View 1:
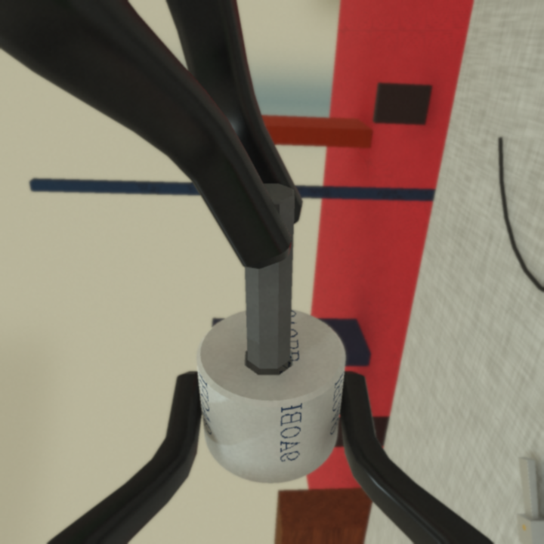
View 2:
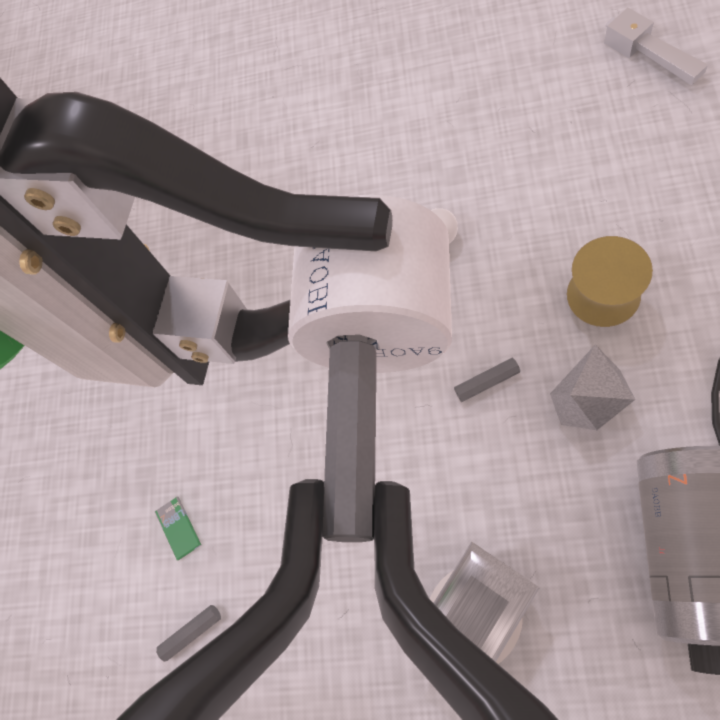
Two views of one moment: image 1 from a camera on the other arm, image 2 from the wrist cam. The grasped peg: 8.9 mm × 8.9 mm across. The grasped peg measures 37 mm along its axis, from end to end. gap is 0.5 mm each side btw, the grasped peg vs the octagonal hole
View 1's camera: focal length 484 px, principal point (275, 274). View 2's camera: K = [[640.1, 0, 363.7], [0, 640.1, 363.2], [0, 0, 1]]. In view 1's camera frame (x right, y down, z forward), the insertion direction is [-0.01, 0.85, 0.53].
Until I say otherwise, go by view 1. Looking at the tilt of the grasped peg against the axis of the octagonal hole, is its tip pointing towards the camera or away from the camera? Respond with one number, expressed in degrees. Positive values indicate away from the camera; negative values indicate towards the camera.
0
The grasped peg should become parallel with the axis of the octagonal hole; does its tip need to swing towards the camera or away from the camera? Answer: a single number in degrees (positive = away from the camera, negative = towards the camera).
0
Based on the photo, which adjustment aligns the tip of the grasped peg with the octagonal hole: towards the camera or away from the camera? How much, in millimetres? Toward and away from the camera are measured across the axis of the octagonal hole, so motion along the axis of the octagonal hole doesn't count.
0.0 mm
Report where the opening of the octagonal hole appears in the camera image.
(268, 358)
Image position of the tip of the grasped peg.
(268, 355)
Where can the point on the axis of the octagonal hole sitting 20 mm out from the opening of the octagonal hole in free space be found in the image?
(268, 279)
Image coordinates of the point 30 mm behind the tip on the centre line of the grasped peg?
(268, 228)
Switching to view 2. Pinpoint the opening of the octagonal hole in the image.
(353, 345)
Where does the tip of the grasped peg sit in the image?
(353, 348)
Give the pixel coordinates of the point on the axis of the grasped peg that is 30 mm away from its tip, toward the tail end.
(349, 500)
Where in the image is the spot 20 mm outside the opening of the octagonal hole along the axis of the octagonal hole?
(350, 443)
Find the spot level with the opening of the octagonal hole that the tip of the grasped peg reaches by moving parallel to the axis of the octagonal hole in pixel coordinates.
(353, 345)
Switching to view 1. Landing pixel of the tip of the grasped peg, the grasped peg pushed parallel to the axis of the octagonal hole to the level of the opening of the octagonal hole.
(268, 358)
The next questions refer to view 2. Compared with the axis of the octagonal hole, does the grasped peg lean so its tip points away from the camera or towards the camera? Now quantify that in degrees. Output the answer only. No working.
0°
